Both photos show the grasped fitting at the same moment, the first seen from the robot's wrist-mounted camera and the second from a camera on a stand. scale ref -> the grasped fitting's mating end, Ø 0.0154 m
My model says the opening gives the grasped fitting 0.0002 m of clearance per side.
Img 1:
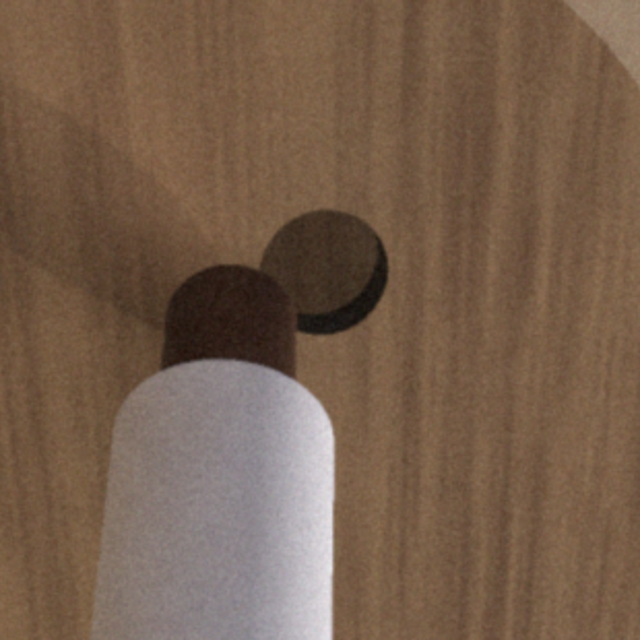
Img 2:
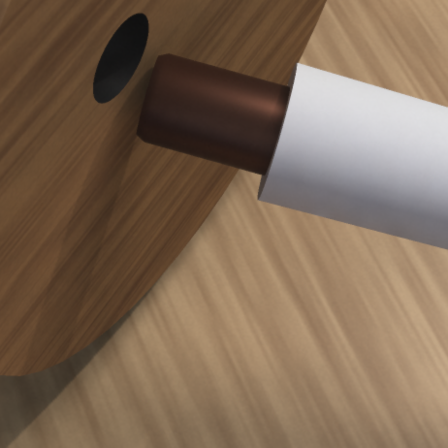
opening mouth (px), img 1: (324, 273)
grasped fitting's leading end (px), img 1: (232, 310)
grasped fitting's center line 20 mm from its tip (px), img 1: (224, 427)
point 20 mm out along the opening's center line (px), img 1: (353, 333)
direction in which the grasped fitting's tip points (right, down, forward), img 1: [0.00, -0.73, 0.69]
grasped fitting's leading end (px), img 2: (147, 95)
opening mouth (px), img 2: (121, 58)
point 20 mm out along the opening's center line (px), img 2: (229, 113)
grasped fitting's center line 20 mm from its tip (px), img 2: (263, 127)
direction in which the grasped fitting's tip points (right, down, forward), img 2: [-0.96, -0.27, 0.04]
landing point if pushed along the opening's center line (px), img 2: (134, 88)
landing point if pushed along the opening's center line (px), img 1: (229, 303)
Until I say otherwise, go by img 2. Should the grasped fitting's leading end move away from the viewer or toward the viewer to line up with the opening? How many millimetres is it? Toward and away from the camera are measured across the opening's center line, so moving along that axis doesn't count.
11.4 mm toward
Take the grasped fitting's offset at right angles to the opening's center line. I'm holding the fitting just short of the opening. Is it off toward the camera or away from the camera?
It's off away from the camera.
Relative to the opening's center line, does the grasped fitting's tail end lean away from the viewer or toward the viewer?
away
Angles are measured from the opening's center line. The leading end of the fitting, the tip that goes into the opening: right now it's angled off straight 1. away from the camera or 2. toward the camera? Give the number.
2
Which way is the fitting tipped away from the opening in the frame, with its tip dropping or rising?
dropping
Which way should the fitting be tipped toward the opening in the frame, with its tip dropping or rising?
rising
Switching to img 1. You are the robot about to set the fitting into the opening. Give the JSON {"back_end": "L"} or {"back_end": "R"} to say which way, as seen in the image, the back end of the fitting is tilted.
{"back_end": "L"}
